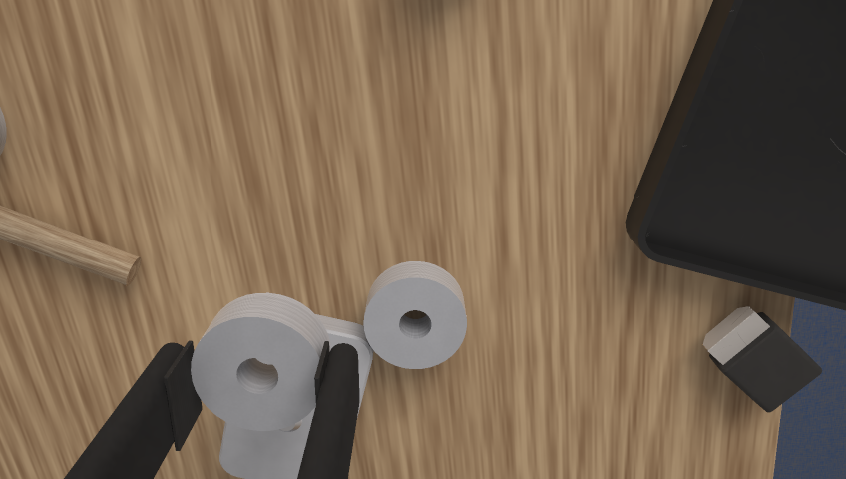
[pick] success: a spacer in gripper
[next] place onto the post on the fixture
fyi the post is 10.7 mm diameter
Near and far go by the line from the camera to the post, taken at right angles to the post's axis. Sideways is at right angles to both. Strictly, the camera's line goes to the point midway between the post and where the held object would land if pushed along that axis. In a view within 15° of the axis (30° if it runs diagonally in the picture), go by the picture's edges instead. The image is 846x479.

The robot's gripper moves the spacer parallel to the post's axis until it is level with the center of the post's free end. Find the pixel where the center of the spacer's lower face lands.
(279, 325)
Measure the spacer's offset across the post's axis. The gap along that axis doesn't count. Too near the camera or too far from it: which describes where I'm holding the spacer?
Too near the camera.
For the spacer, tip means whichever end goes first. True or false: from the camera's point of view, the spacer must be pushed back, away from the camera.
True
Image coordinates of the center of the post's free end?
(285, 422)
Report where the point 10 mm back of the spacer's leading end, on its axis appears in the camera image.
(261, 366)
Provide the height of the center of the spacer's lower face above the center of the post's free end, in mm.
14 mm
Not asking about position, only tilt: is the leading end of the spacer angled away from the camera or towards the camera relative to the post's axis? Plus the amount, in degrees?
0°
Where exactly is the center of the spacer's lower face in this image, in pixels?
(269, 348)
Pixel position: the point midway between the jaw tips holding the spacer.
(262, 375)
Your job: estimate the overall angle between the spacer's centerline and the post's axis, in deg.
0°
